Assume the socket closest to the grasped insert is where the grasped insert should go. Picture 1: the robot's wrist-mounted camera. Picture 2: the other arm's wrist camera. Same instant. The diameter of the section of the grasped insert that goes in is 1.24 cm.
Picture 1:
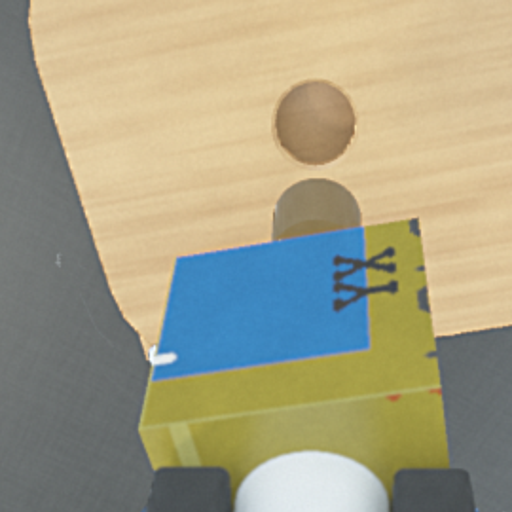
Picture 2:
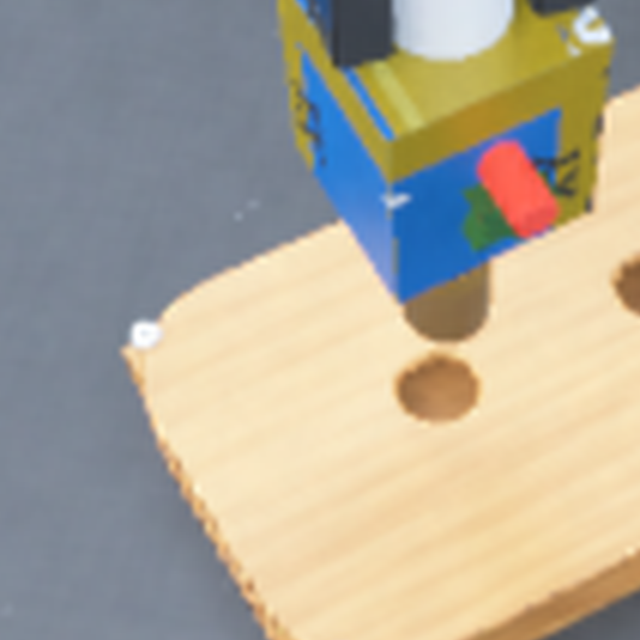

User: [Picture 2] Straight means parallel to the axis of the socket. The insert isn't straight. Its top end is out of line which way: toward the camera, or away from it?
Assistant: toward
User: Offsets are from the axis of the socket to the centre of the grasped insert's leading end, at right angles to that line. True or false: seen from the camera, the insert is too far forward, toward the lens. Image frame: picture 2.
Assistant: True
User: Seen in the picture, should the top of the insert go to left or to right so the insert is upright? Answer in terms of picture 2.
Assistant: left
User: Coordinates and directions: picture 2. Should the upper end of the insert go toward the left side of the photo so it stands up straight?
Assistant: Yes
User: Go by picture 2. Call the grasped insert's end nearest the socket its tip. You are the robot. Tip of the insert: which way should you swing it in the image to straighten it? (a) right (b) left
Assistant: a
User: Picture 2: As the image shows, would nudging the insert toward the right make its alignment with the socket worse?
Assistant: Yes
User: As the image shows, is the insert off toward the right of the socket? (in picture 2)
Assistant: Yes
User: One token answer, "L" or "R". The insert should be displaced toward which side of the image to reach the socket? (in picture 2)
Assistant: L
